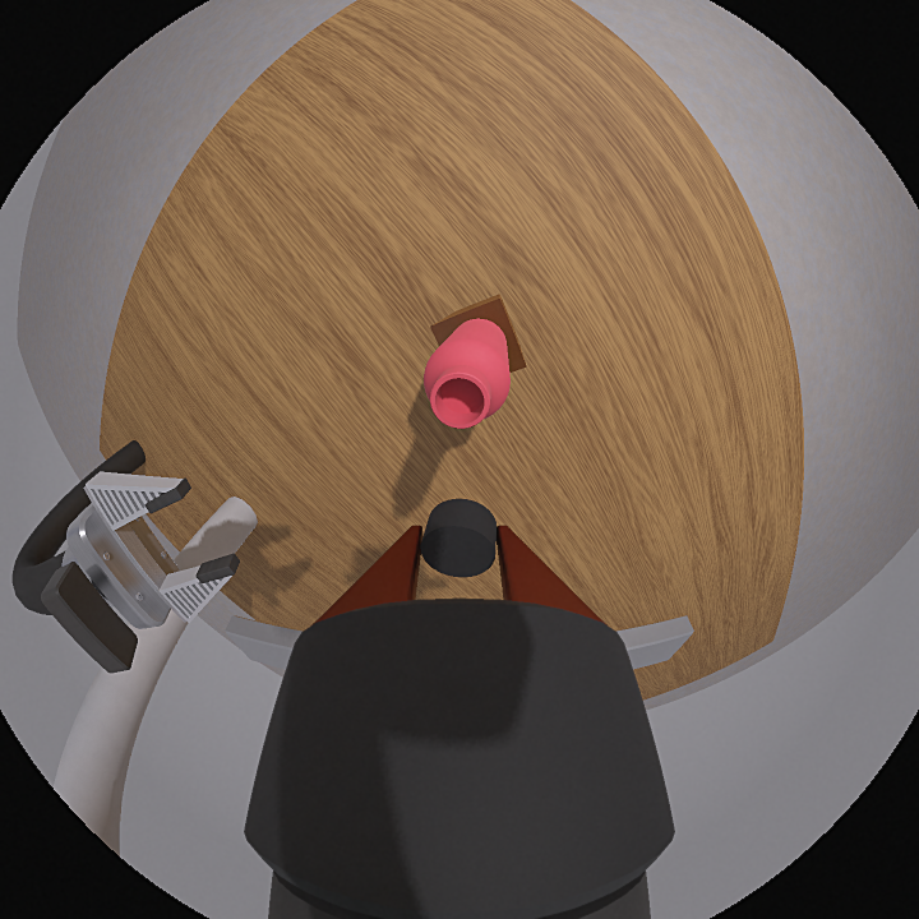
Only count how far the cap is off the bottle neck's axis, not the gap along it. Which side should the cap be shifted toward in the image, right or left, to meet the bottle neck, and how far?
Left, 9.1 mm
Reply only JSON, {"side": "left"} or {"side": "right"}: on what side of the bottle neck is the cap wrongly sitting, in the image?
{"side": "right"}
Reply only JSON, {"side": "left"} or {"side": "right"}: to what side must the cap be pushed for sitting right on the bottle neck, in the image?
{"side": "left"}
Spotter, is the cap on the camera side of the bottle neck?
No
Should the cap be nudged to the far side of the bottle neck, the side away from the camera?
No
